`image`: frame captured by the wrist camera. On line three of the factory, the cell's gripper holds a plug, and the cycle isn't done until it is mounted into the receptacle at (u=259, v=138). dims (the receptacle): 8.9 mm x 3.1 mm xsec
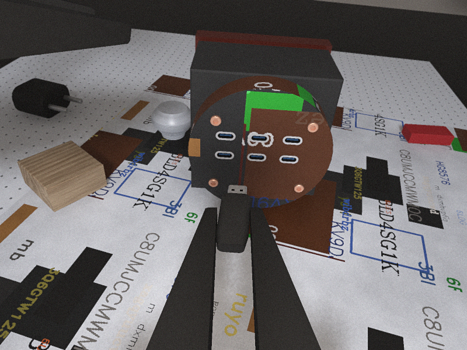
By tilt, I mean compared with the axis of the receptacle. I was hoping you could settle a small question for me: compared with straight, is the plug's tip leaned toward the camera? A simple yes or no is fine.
Yes
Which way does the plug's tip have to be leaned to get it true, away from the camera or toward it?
Away
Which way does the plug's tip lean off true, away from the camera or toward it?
Toward
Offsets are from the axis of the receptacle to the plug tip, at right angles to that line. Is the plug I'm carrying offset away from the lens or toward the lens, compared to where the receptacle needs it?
It's offset toward the lens.
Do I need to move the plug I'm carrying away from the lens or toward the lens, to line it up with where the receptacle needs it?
I need to move it away from the lens.
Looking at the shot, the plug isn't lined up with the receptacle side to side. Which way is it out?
Left
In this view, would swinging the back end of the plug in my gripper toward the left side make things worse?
Yes
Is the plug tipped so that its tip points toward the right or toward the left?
Its tip points toward the right.
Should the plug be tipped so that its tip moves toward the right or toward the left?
Its tip should move toward the left.
